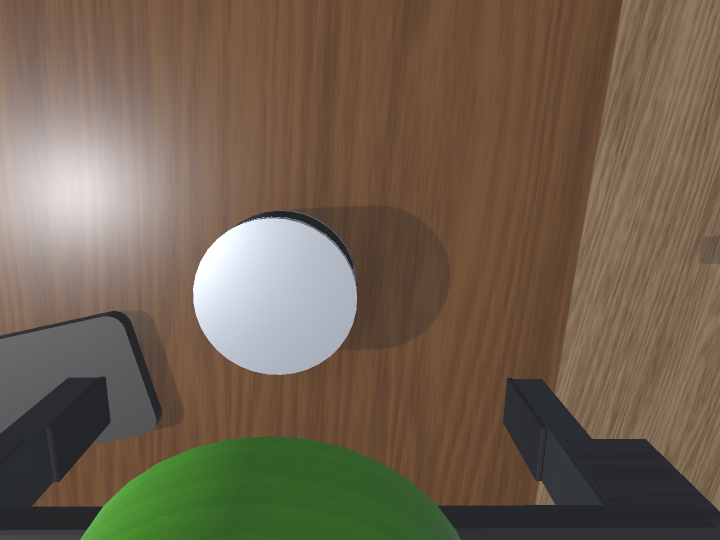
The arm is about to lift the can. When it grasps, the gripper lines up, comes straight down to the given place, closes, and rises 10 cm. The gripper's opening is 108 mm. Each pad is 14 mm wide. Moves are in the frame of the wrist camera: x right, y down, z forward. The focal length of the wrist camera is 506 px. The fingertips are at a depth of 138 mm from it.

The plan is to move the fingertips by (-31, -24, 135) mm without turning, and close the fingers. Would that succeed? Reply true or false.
true
